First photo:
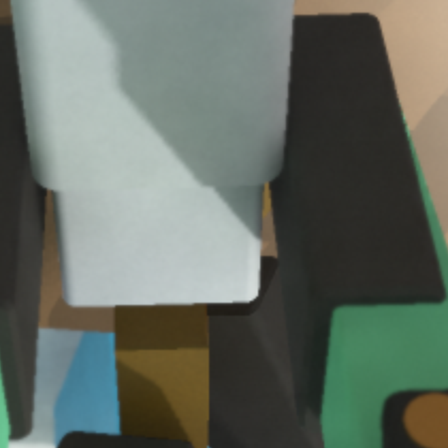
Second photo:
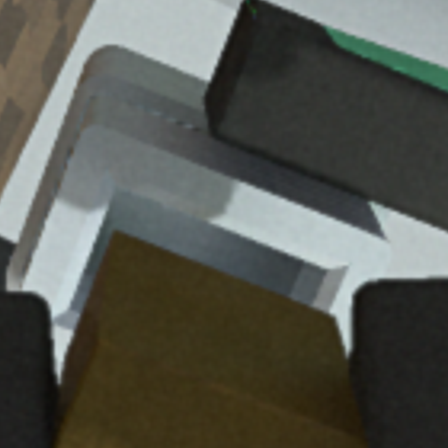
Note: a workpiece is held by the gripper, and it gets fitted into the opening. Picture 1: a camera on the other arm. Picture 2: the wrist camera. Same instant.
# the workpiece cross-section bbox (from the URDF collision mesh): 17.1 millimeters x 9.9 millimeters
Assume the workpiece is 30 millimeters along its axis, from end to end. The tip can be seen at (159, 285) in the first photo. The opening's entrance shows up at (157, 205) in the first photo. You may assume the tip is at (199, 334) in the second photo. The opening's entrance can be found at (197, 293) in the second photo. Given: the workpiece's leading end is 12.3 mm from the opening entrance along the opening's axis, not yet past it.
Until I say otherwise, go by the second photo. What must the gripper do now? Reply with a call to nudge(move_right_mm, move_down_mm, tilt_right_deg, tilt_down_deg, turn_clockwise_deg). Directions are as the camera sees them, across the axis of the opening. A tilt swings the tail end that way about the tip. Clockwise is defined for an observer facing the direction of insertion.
nudge(-0.1, 0.0, 0, 0, 0)

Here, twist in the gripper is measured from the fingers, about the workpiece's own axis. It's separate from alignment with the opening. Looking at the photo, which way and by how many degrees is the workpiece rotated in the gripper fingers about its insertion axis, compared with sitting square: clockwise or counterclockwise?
clockwise, 24°

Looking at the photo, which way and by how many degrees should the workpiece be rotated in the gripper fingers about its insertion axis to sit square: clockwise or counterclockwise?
counterclockwise, 24°
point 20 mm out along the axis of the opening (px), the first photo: (161, 329)
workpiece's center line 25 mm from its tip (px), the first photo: (163, 418)
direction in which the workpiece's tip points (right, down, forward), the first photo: [-0.04, -0.71, -0.70]
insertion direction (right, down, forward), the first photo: [-0.04, -0.71, -0.70]
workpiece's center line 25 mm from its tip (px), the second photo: (203, 442)
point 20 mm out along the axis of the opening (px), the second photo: (200, 363)
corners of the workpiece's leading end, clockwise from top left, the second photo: (114, 227), (335, 315), (282, 436), (64, 353)
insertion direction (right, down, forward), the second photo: [0.00, -0.35, 0.94]
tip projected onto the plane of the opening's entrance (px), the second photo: (198, 293)
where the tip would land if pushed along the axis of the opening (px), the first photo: (157, 206)

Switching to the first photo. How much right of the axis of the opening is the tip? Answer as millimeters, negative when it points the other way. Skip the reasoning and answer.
0.0

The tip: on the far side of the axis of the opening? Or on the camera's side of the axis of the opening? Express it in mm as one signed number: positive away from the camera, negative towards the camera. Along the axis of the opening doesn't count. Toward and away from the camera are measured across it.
-0.1
